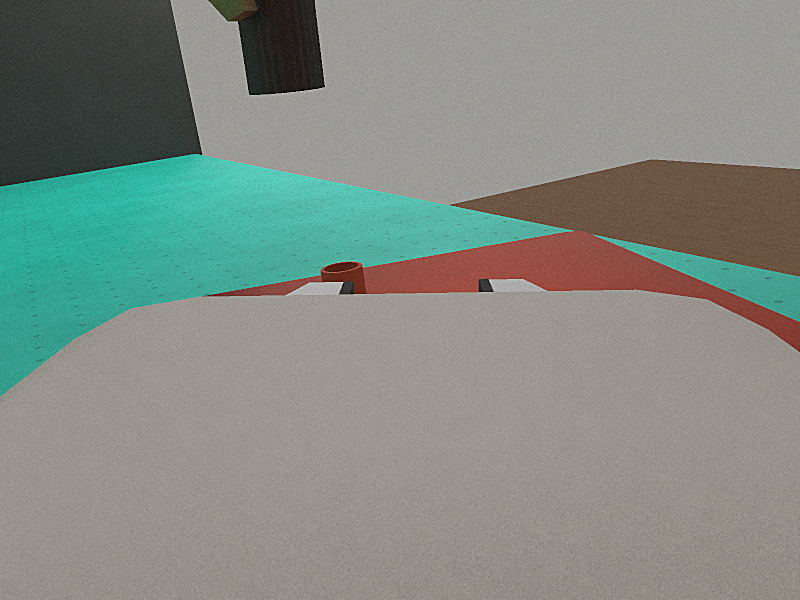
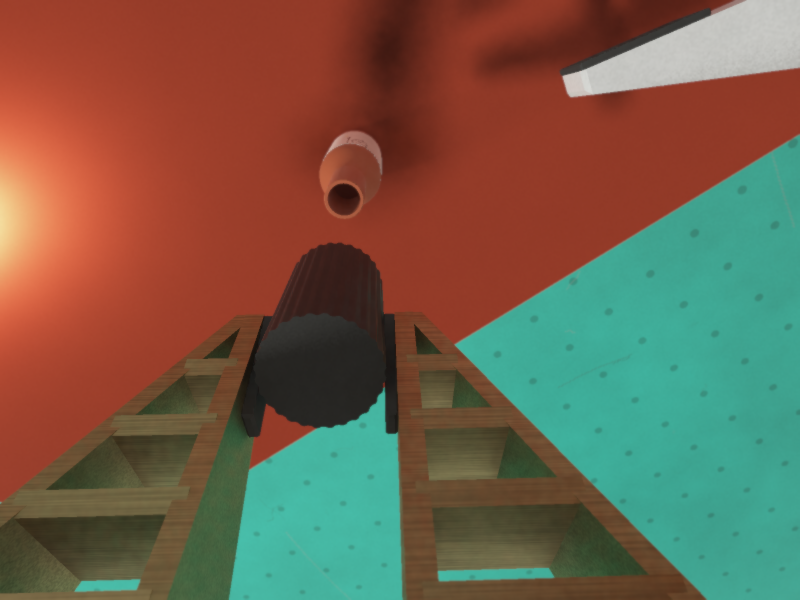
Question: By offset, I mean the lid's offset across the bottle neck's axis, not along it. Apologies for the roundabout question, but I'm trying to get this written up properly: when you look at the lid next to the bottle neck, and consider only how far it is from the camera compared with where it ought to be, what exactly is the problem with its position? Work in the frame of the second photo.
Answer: It's too far from the camera
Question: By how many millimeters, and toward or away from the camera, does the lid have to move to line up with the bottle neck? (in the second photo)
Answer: 5.5 mm toward the camera.
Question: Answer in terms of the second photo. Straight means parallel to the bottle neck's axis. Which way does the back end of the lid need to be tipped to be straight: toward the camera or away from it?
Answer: The back end needs to be tipped away from the camera.
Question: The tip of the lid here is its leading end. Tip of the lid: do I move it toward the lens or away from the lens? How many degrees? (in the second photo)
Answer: Toward the lens, 2.9°
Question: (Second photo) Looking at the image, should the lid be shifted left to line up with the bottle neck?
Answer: Yes
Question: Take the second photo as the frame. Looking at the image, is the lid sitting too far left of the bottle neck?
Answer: No
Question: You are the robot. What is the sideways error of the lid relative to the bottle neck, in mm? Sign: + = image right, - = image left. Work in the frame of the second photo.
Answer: +2.7 mm
